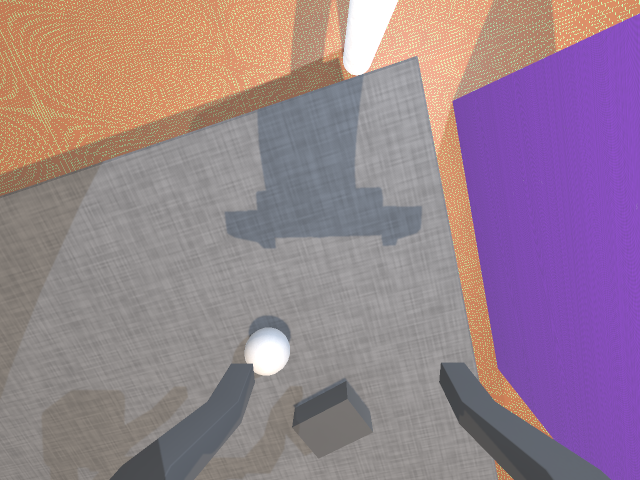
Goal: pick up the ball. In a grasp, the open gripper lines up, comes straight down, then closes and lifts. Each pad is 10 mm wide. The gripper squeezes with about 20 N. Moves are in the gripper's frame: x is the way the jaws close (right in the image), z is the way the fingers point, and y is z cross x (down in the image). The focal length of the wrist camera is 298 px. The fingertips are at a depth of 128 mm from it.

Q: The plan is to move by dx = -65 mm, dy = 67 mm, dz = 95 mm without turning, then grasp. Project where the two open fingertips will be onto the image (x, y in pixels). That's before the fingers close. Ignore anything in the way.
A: [211, 361] and [309, 361]

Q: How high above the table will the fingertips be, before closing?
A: 22 mm

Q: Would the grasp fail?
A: No

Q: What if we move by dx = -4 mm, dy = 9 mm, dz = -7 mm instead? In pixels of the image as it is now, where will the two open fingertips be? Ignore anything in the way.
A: [242, 402] and [435, 402]

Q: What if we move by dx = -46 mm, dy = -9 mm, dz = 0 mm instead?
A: [146, 355] and [330, 354]
